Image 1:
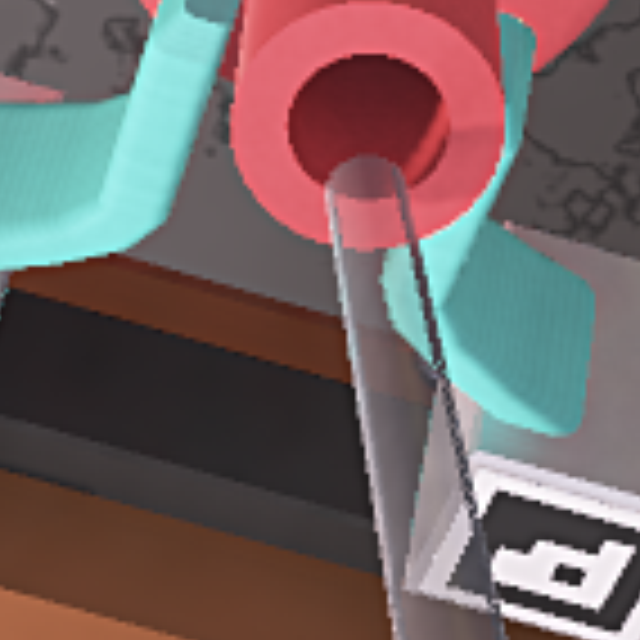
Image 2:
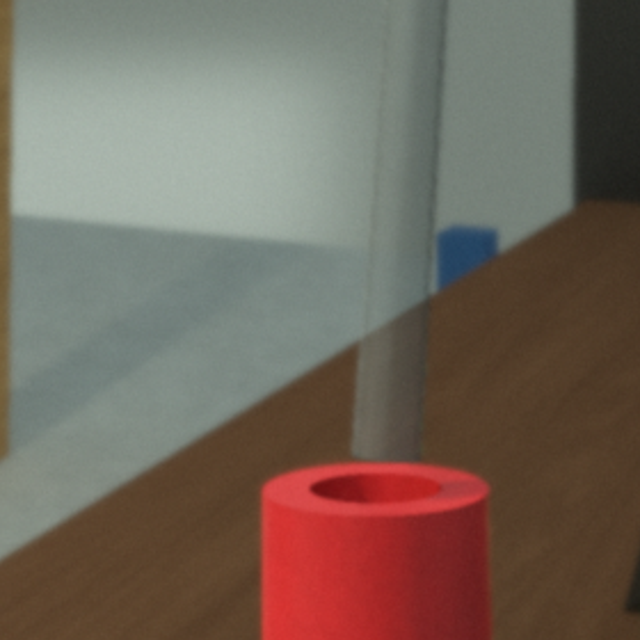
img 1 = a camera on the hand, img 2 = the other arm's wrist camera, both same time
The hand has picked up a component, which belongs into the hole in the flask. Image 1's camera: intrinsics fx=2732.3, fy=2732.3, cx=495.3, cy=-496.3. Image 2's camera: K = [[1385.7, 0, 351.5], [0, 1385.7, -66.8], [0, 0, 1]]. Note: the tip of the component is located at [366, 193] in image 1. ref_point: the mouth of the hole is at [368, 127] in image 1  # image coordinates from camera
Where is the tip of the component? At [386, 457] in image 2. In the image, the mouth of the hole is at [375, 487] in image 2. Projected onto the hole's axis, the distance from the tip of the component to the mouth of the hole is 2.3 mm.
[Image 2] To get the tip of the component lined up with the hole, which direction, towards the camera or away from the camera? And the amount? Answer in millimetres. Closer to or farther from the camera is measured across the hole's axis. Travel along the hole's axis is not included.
away, 2 mm

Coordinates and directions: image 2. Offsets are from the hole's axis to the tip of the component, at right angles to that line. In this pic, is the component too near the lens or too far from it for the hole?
Too near

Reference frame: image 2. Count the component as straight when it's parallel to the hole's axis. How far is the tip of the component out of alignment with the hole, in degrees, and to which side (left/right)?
5 degrees, left

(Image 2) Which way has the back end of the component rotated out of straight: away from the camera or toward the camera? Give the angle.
Away from the camera, 4°
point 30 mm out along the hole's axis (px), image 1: [359, 475]
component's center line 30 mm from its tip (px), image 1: [430, 532]
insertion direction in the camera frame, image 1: [-0.03, -0.27, 0.96]
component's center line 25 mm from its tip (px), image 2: [412, 63]
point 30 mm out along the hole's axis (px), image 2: [369, 22]
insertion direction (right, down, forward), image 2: [0.01, 0.99, -0.16]
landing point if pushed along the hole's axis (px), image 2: [387, 496]
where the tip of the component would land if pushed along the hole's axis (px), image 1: [367, 170]

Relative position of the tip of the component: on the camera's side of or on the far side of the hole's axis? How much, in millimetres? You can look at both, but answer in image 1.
far side, 3 mm

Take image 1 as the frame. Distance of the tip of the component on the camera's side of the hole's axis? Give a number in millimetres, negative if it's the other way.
-3

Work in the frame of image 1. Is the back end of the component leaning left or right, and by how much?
Right, 6°

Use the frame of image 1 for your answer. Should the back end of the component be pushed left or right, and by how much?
Left, 6°
